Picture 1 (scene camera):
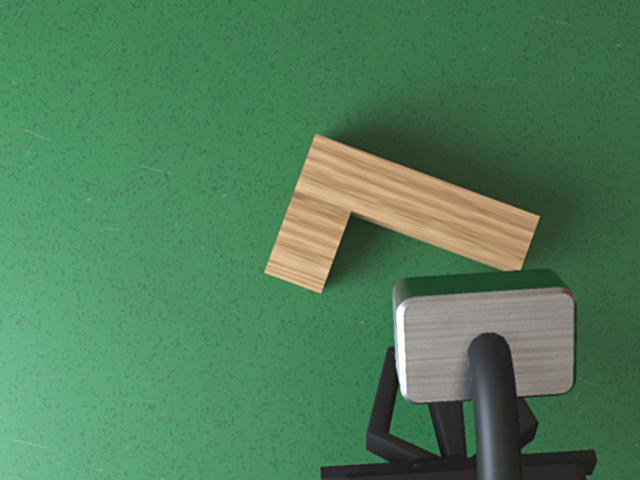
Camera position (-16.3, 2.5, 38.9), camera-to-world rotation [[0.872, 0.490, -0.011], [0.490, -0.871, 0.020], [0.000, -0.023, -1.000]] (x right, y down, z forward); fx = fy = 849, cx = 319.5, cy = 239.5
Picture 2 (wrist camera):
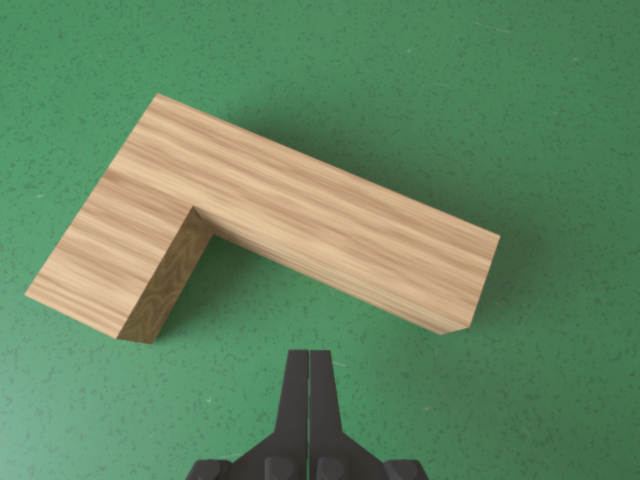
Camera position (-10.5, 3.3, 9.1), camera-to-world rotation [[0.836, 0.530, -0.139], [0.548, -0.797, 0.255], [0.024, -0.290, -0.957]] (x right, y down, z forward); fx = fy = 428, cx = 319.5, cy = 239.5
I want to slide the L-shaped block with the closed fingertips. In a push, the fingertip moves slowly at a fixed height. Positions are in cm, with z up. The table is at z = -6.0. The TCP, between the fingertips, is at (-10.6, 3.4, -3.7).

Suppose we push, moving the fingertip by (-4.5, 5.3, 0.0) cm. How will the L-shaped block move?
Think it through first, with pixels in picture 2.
The push goes from (309, 365) to (285, 151).
In picture 2, it goes mostly up.
The center of mass is at (257, 228). Projected to the push's height, it's at (254, 219).
The push's line passes right of the center of mass.
Pushing up, right of the center of mass, turns it counterclockwise.
Answer: It slides, and turns counterclockwise by about 35° (seen from above).

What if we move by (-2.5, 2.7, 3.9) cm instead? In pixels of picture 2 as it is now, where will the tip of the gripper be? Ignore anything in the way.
(282, 194)

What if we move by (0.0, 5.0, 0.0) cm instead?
(396, 228)

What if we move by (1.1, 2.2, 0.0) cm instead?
(381, 321)

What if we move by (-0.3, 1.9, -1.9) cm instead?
(333, 313)

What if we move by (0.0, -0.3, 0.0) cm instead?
(303, 375)

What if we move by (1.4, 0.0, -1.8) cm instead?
(345, 390)
